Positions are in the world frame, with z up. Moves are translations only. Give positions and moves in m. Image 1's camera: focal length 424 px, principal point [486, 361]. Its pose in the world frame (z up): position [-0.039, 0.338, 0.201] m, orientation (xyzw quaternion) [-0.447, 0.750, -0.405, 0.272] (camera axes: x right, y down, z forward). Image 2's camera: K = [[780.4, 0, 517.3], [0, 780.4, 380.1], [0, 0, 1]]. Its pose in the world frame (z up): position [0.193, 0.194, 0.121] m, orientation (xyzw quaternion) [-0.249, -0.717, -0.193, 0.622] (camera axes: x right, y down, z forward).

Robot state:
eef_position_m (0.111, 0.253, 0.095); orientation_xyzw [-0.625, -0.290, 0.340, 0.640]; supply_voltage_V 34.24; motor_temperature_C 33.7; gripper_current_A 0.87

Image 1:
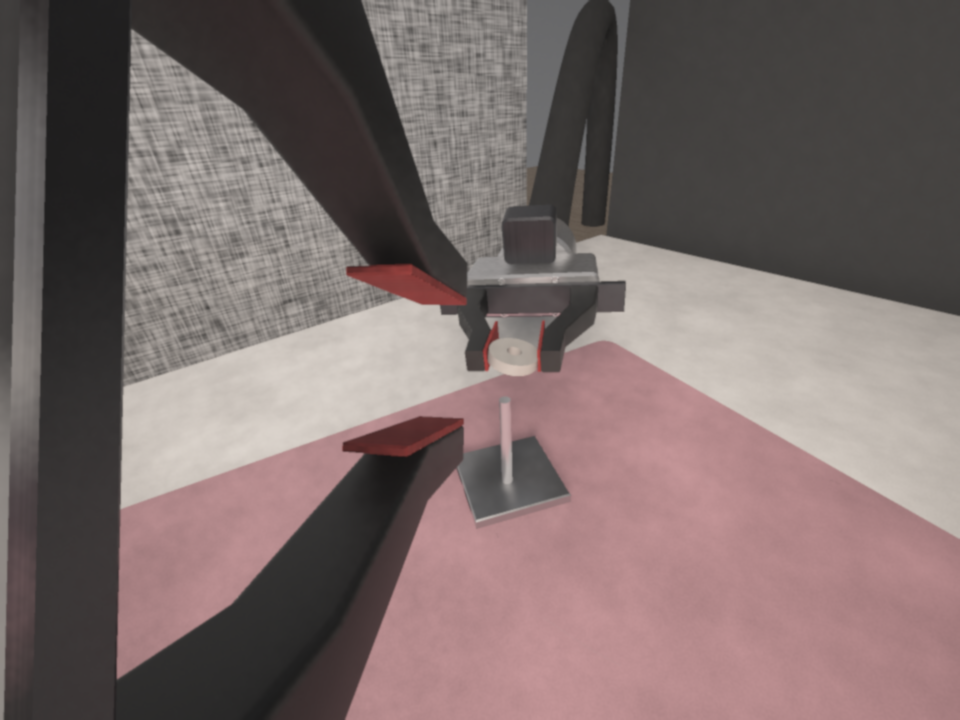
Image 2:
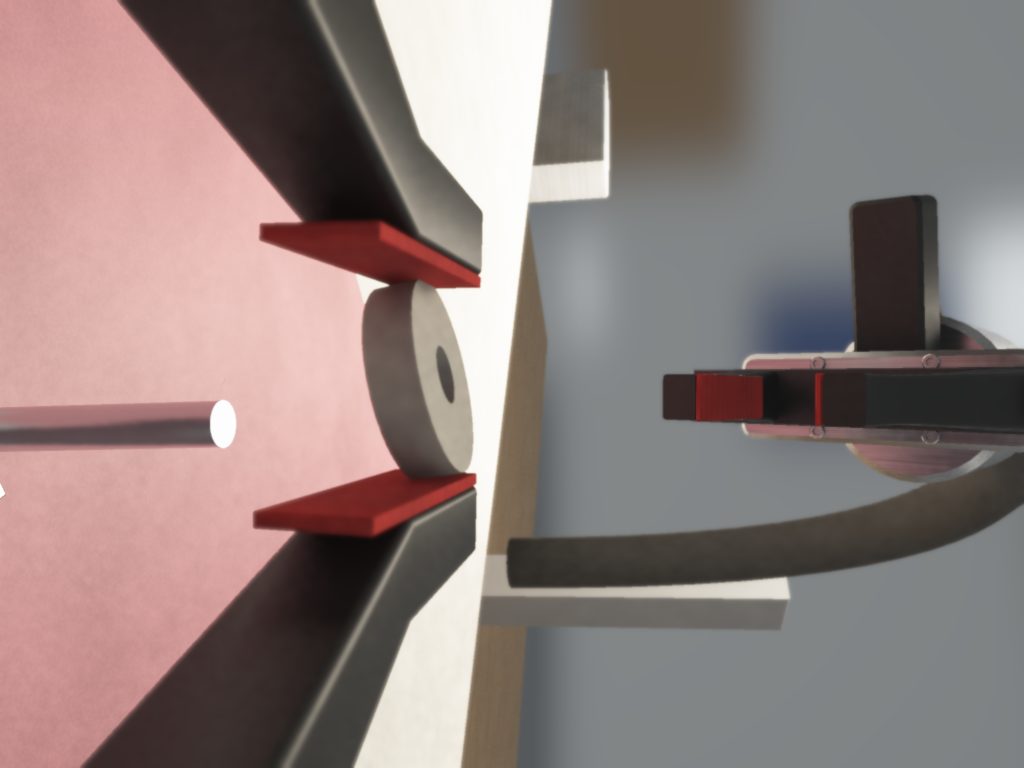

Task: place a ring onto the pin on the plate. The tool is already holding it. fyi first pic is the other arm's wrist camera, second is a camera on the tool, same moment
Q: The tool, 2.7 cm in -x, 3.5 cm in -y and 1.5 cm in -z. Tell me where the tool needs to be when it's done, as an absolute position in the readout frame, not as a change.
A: (0.084, 0.218, 0.080)
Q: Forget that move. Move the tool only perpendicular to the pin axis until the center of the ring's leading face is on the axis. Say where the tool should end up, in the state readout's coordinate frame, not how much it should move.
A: (0.114, 0.256, 0.095)
